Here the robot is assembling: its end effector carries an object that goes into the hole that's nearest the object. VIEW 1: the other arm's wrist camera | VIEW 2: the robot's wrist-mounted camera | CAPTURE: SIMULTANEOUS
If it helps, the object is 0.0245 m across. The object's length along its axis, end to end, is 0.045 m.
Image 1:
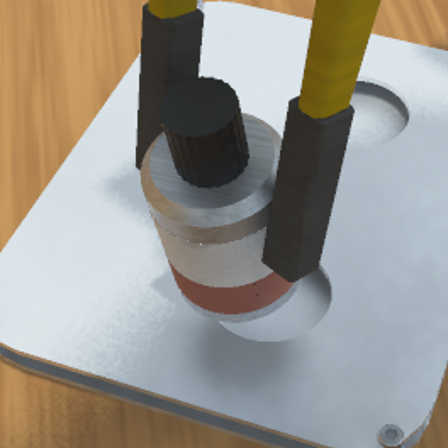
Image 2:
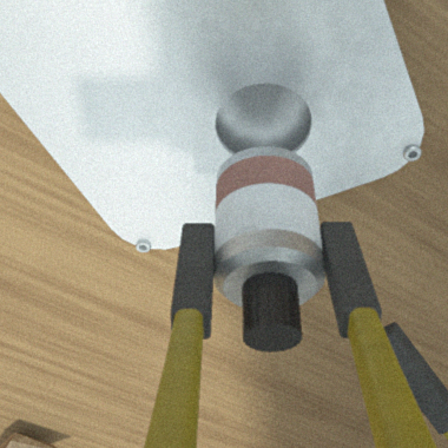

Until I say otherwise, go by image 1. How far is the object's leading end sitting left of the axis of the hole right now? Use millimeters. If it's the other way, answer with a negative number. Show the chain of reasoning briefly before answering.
Leading end at (241, 273), hole at (269, 291)
Gap along the axis ≈ 11.8 mm
Pushed straight in, it lands at (243, 310)
Its miss has a component of 27.0 px left
Scale that way ≈ 4.94 px/mm
Offset = 27.0 / 4.94 = 5.5 mm
Answer: 5.5
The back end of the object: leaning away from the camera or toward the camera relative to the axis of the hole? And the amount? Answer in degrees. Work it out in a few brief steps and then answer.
Leading end at (241, 273)
30 mm back along its center line: (215, 171)
If it were straight, that would be at (235, 157)
The difference has a component of 12.6 px toward the camera
At about 4.24 px/mm, that's 12.6 / 4.24 = 3.0 mm
Its back end leans asin(3.0 / 30) = 6° that way, so its leading end points away from the camera
Answer: 6° toward
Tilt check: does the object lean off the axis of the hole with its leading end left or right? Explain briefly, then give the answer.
Leading end at (241, 273)
30 mm back along its center line: (215, 171)
If it were straight, that would be at (235, 157)
The difference has a component of 20.0 px left
At about 6.06 px/mm, that's 20.0 / 6.06 = 3.3 mm
Its back end leans asin(3.3 / 30) = 6° that way, so its leading end points right
Answer: Right
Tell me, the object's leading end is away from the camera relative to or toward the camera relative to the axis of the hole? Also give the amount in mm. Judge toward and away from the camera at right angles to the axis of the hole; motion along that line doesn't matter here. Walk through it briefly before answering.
Image 1: leading end at (241, 273), hole at (269, 291)
Image 2: leading end at (264, 174), hole at (263, 125)
Let g be the gap along the axis, d the offset away from image 1's camera, and s the offset to the right in image 1
s ≈ -5.5 mm
In image 1 it looks 3.6 mm out along the axis: 0.63 g + 0.78 d + 0.02 s = 3.6
In image 2 it looks 12.6 mm out along the axis: 0.57 g - 0.61 d - 0.55 s = 12.6
Solving: g = 11.7 mm, d = -4.7 mm
Answer: 4.7 mm toward
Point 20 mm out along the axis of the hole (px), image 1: (268, 224)
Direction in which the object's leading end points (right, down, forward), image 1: [0.09, 0.48, 0.87]
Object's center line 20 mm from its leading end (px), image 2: (267, 238)
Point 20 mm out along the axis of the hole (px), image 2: (267, 172)
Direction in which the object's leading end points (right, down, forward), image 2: [0.00, -0.72, 0.69]
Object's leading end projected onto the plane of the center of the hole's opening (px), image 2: (262, 147)
